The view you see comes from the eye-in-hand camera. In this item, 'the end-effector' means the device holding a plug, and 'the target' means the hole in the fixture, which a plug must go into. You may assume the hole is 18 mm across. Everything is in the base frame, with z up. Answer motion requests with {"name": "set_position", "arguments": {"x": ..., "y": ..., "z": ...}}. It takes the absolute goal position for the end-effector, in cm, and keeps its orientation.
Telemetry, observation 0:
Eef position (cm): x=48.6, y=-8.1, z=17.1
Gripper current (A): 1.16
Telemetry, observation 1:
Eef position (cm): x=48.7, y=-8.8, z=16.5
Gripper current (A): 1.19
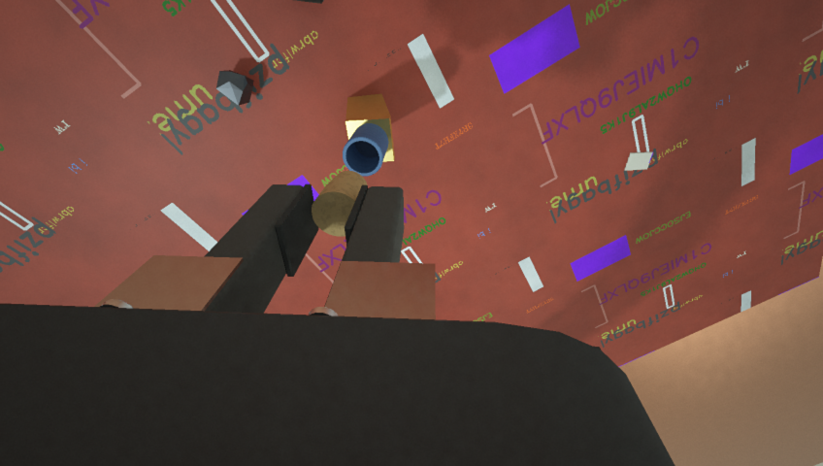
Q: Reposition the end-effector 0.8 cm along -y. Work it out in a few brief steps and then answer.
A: Now at x=48.7, y=-8.8, z=16.5
Move by x=0.0, y=-0.8, z=0.0
x: 48.7 + 0.0 = 48.7
y: -8.8 - 0.8 = -9.6
z: 16.5 + 0.0 = 16.5
Answer: {"name": "set_position", "arguments": {"x": 48.7, "y": -9.6, "z": 16.5}}
